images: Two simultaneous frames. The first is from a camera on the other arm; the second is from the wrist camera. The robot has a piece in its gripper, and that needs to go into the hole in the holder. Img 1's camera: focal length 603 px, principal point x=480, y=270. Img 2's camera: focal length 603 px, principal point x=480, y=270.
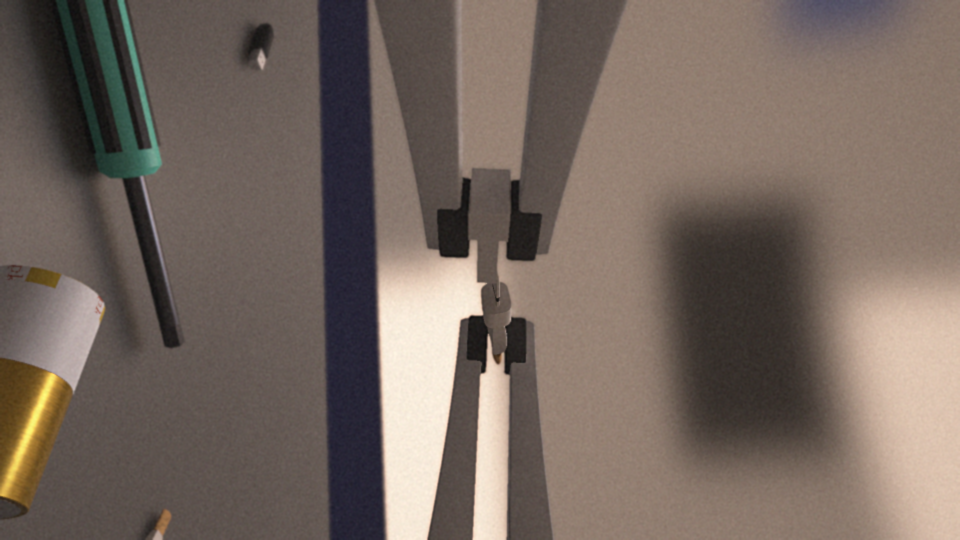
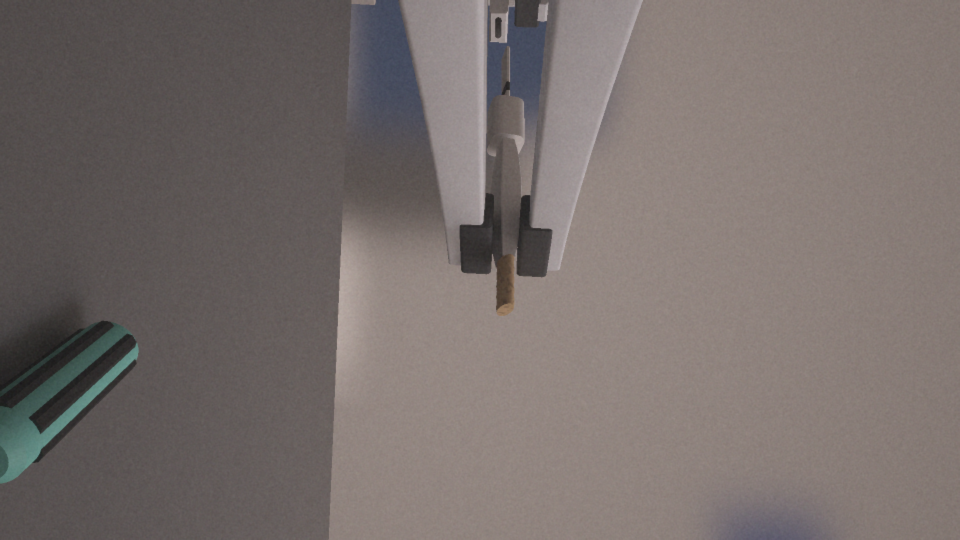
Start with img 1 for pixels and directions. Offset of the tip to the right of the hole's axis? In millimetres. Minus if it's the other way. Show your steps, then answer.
Tip at x=495, y=270, hole at x=486, y=268
Gap along the axis ≈ 4.9 mm
Pushed straight in, it lands at x=496, y=257
Its miss has a component of 8.9 px to the right
Scale that way ≈ 4.83 px/mm
Offset = 8.9 / 4.83 = 1.8 mm
=> +1.8

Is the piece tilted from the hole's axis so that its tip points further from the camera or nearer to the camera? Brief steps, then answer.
Tip at x=495, y=270
50 mm back along its center line: x=496, y=343
If it were straight, that would be at x=489, y=369
The difference has a component of 24.5 px further from the camera
At about 3.16 px/mm, that's 24.5 / 3.16 = 7.8 mm
Its rear end leans asin(7.8 / 50) = 9° that way, so its tip points nearer to the camera
=> nearer

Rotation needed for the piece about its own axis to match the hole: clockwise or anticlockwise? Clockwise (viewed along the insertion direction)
anticlockwise

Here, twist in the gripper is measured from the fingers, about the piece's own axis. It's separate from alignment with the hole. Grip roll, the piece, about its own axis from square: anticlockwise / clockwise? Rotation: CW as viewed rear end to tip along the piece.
clockwise

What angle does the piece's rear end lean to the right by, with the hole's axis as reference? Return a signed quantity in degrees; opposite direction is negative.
+2

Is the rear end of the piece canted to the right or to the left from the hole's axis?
right

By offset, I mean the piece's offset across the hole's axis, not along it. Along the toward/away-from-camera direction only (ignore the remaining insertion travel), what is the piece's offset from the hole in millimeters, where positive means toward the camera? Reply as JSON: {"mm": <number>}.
{"mm": -2.9}

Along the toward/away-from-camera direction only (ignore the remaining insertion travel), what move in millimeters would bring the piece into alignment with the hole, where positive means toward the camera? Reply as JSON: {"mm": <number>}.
{"mm": 2.9}
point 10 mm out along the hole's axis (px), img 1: x=485, y=293
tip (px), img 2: x=505, y=53
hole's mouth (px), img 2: x=498, y=27
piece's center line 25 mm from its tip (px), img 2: x=505, y=146
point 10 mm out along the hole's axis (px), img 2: x=496, y=56
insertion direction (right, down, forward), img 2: [0.06, -0.83, 0.55]
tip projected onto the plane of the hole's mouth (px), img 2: x=506, y=39

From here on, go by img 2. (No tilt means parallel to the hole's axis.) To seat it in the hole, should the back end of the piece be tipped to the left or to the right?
left

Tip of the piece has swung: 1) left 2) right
1
